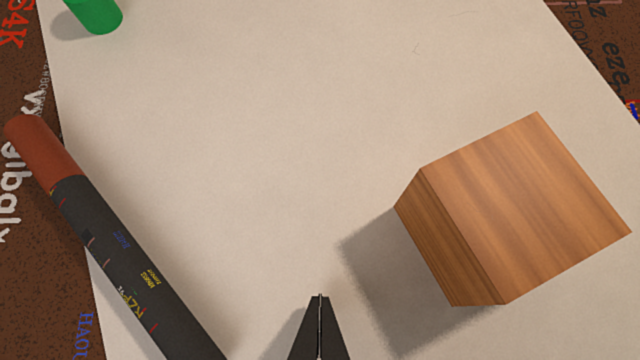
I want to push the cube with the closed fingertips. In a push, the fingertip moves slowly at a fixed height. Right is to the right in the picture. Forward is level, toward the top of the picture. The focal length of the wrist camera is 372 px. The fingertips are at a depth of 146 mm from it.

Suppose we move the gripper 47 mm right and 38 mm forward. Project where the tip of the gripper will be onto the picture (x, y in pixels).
(429, 212)

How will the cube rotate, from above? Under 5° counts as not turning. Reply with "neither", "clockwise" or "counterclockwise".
clockwise

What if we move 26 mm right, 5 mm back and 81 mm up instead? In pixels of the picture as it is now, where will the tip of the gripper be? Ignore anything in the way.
(462, 330)

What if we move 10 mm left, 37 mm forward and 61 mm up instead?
(282, 160)
